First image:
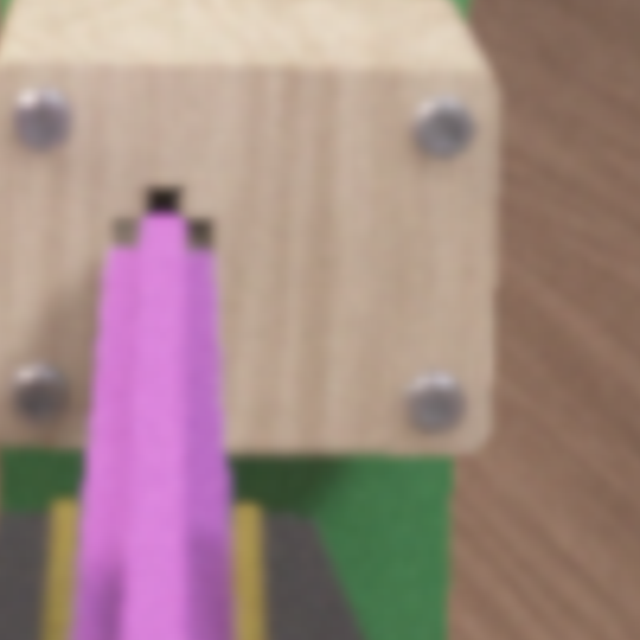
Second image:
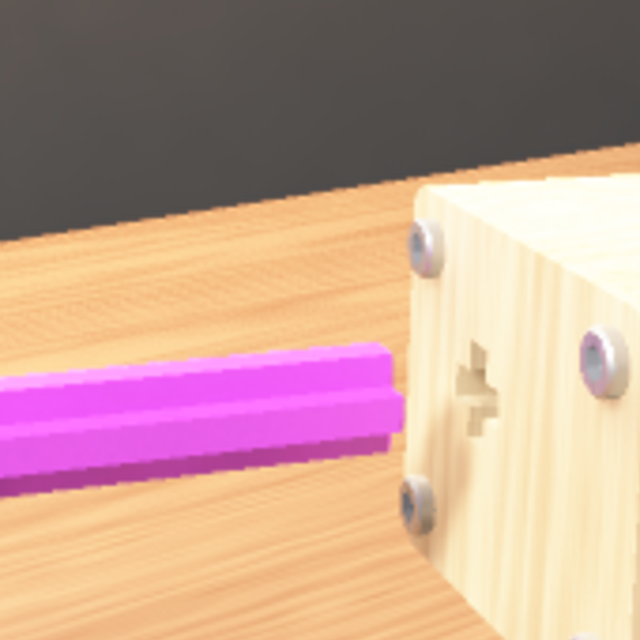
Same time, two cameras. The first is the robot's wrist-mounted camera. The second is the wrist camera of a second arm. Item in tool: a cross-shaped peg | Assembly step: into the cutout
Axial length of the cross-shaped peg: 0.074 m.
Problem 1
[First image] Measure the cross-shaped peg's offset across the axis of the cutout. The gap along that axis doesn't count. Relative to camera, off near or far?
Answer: Near
